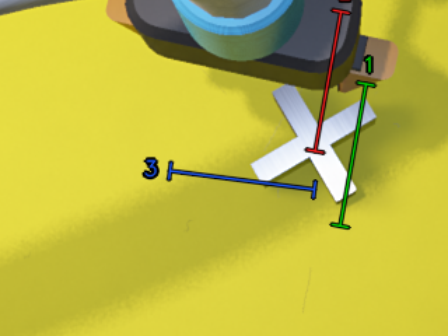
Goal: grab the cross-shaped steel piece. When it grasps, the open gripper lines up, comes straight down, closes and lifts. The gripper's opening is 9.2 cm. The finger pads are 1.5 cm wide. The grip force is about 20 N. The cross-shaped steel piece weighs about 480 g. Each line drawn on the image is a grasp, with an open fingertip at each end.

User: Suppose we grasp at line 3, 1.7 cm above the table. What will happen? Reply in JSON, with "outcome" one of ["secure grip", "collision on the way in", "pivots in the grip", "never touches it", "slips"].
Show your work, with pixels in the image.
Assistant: Open fingertips: [170, 170] and [314, 189]
Way in: a finger hits the cross-shaped steel piece at [323, 177].
Answer: {"outcome": "collision on the way in"}
